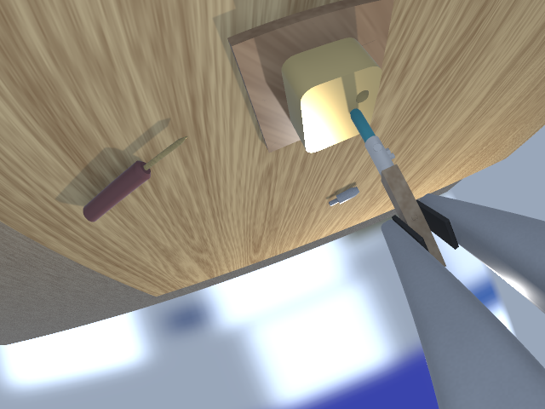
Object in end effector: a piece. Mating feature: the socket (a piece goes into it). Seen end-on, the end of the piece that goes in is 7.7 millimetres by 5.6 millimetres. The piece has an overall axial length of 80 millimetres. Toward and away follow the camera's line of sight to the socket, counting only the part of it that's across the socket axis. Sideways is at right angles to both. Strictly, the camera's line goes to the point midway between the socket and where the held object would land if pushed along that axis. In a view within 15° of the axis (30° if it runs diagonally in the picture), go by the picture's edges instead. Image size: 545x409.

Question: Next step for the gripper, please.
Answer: Tilt the piece's rear end 3 deg to the far side, pivoting on its tip. Roll it 10 deg clockwise, as seen from its rear end. Shift the piece 7.4 mm right and 7.9 mm to the near side. Then slide it straight in.
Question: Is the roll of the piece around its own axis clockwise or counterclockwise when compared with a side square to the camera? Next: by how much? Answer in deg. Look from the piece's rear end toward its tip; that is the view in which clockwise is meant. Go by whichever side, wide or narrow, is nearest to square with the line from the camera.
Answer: Can't tell exactly from this view: probably between 30 deg clockwise and 2 deg clockwise. A closer look or another angle would help.
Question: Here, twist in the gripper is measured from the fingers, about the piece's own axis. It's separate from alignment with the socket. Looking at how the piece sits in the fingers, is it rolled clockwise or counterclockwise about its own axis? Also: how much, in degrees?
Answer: Can't tell exactly from this view: probably between 8 deg clockwise and 20 deg counterclockwise. I'd look again from closer, or from another side.
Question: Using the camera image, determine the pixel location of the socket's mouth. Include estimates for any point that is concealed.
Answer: (362, 96)
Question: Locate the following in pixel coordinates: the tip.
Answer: (354, 112)
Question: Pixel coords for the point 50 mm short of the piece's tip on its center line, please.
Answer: (404, 204)
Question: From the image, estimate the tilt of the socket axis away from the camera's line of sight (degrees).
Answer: 60 deg
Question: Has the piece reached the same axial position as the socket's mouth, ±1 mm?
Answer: Yes
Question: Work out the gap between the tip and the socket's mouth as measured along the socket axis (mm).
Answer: 0.4 mm
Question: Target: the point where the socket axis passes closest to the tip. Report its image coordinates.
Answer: (362, 97)
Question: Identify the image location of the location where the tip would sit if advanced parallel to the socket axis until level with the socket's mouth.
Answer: (354, 111)
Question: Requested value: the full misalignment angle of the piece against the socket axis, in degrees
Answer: 4 deg
